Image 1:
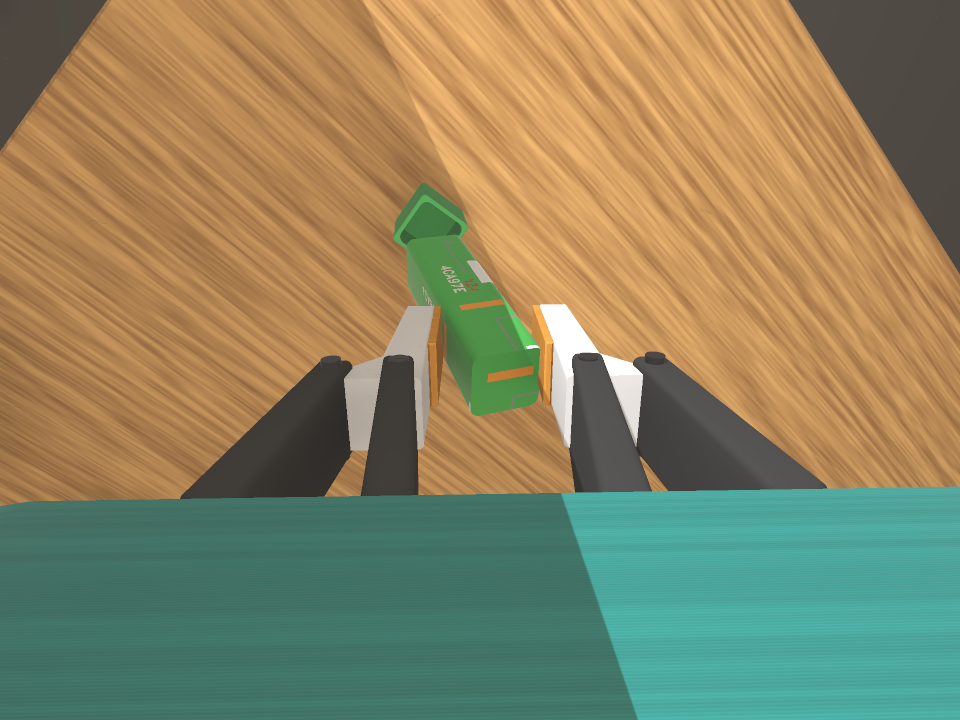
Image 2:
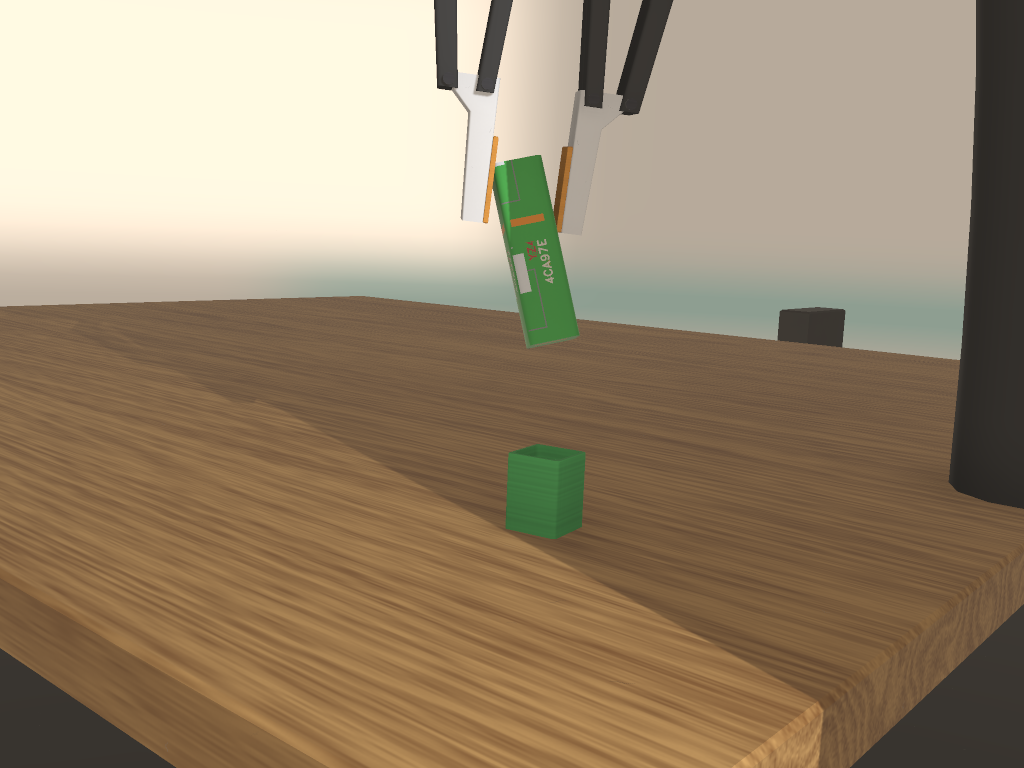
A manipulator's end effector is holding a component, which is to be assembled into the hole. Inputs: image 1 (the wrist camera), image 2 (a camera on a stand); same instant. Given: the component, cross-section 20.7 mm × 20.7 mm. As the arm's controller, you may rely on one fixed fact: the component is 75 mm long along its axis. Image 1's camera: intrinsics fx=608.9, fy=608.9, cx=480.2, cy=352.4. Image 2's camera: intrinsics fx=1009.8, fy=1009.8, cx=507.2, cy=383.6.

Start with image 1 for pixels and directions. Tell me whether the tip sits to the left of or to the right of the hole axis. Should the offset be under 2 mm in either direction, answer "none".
none
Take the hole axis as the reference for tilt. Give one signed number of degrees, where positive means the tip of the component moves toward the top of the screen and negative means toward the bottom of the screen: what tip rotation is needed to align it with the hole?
-11
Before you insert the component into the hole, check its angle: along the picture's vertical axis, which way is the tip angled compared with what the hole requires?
Up
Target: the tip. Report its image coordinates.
(434, 262)
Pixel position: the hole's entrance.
(430, 233)
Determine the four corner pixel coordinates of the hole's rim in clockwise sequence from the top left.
(424, 198), (464, 227), (436, 265), (397, 238)
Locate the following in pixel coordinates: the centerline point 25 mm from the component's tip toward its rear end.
(454, 295)
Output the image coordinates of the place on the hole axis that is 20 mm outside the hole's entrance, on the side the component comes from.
(432, 244)
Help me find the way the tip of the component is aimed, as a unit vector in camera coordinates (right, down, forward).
[-0.33, -0.56, 0.76]
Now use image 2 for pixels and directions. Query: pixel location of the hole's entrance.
(547, 452)
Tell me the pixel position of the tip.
(552, 342)
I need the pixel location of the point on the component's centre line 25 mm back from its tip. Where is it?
(540, 282)
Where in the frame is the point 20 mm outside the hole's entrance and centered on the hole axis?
(549, 405)
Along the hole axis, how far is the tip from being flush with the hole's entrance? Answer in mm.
46.2 mm
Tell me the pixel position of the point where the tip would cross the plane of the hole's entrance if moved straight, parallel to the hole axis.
(547, 452)
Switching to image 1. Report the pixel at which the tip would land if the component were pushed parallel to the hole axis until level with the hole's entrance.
(430, 232)
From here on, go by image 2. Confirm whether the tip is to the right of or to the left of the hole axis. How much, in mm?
right, 0.1 mm
